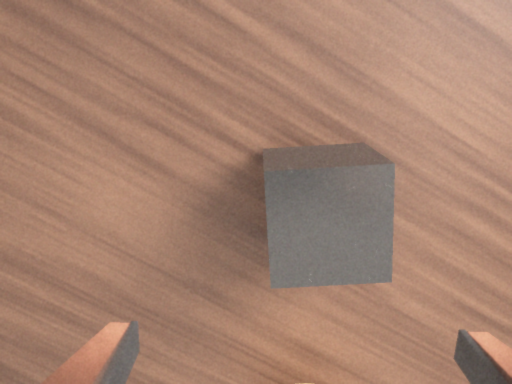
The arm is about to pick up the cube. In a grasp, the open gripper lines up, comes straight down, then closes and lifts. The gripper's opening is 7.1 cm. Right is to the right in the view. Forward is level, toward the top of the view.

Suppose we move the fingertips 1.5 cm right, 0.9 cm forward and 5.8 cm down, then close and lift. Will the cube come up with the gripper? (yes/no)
yes

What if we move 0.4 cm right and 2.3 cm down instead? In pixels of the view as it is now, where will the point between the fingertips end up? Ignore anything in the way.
(303, 289)

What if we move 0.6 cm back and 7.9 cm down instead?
(280, 234)

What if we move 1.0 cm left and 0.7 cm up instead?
(251, 359)
